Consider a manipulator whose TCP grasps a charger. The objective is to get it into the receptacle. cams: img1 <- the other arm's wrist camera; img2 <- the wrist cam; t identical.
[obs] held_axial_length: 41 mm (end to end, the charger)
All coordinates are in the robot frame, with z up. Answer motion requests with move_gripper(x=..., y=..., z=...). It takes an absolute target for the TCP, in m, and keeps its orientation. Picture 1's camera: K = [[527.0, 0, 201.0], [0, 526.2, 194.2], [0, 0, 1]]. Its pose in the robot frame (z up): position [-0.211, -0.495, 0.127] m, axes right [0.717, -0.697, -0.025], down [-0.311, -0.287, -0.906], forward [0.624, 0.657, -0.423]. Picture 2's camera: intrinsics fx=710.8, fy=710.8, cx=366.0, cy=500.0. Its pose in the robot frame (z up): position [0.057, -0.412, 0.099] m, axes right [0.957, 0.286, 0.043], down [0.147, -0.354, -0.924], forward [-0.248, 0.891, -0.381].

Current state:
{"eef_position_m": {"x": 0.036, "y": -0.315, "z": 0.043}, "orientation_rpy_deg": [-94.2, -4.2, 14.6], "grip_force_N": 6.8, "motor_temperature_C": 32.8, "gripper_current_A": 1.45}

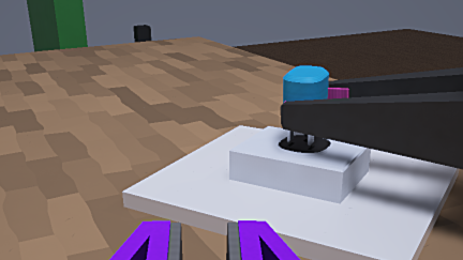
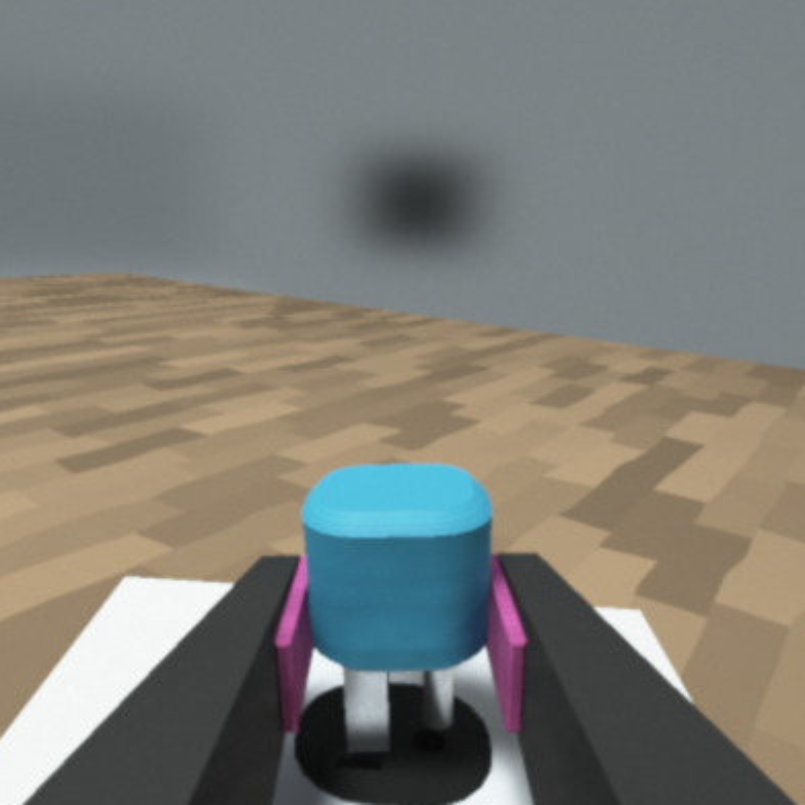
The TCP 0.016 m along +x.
move_gripper(x=0.052, y=-0.315, z=0.043)
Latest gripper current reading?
1.45 A
